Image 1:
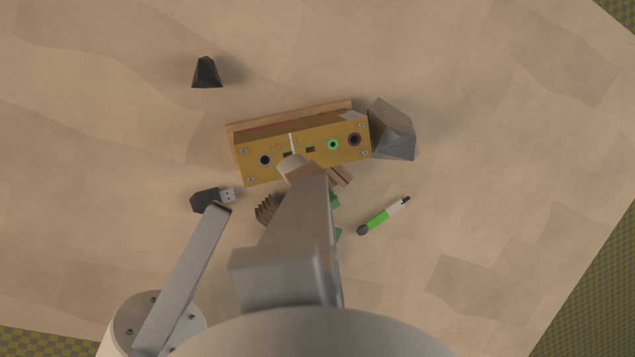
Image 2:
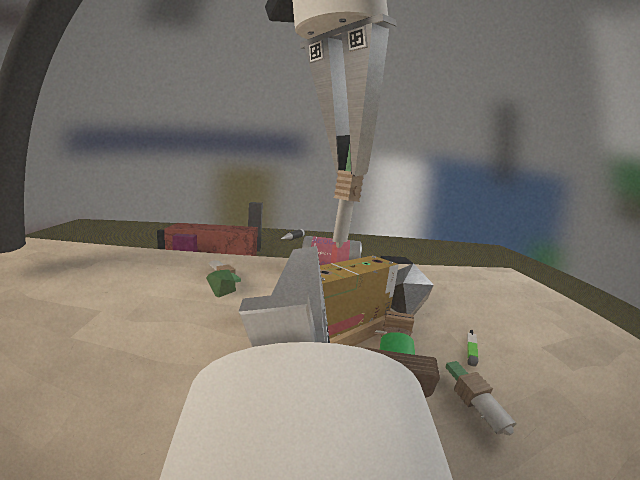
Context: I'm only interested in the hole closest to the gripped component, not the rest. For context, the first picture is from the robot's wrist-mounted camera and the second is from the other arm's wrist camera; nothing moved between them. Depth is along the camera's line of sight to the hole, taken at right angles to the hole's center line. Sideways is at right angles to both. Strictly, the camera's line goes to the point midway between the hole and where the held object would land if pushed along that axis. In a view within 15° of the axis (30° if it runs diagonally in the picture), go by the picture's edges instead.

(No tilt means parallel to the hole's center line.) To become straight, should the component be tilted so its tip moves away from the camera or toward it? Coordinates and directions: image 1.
It should be tilted so its tip moves away from the camera.
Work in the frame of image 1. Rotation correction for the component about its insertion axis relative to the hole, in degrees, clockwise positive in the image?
+13
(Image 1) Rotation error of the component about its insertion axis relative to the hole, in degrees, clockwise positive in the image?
-13
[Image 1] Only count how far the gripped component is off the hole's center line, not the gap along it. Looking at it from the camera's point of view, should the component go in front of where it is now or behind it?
behind
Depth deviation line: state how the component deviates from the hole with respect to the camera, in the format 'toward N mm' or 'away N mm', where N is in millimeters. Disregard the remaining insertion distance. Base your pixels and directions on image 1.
toward 2.6 mm
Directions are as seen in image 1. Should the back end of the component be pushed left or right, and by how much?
Left, 4°
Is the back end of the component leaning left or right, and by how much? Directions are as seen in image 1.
Right, 4°
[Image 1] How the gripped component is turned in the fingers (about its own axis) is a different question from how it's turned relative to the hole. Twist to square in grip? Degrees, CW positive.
+13°
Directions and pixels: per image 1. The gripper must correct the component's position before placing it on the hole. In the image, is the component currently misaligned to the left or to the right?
To the left
